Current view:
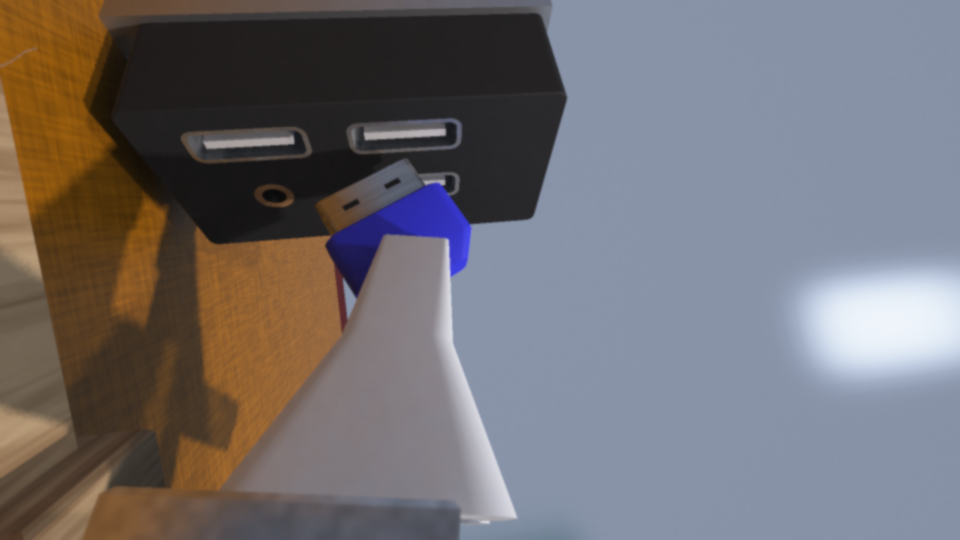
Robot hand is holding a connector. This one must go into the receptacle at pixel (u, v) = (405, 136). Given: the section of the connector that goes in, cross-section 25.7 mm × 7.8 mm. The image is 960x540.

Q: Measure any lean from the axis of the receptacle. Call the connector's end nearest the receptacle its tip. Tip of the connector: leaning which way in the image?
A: Left
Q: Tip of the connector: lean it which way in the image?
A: Right
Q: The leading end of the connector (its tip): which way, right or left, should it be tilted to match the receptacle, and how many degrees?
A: Right, 28°
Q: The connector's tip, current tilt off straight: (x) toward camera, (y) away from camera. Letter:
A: x
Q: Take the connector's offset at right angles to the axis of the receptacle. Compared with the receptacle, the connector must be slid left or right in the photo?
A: Right
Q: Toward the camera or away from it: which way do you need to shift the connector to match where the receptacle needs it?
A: Toward
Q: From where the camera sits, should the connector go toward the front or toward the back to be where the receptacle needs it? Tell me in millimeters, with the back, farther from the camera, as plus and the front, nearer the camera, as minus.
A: -5.8 mm
